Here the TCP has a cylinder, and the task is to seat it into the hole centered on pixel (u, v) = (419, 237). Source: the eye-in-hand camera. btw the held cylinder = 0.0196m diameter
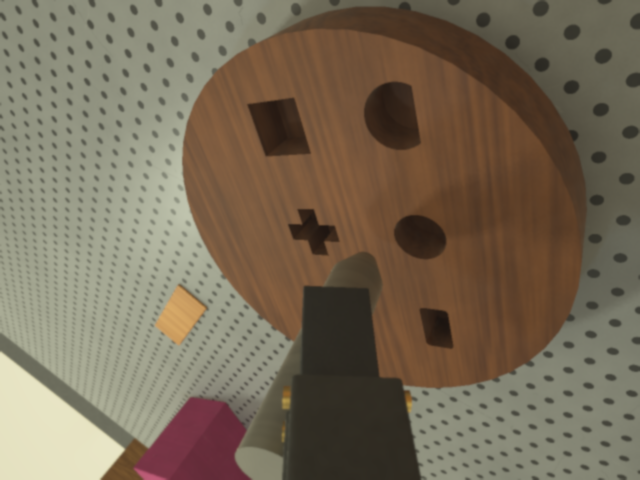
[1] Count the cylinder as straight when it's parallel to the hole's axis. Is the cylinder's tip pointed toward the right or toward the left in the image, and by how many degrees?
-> Toward the left, 6°
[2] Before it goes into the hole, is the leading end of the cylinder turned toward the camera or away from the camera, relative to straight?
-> away
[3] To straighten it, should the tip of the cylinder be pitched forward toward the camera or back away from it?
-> The tip should be pitched forward toward the camera.
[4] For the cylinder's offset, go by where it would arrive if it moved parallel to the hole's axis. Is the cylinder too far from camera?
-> Yes
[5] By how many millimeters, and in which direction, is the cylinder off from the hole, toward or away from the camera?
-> 11.6 mm away from the camera
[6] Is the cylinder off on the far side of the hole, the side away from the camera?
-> Yes
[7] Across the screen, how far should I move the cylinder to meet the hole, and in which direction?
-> 13.3 mm to the right
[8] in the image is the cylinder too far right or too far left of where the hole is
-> too far left
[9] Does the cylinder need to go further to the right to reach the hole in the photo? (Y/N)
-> Y
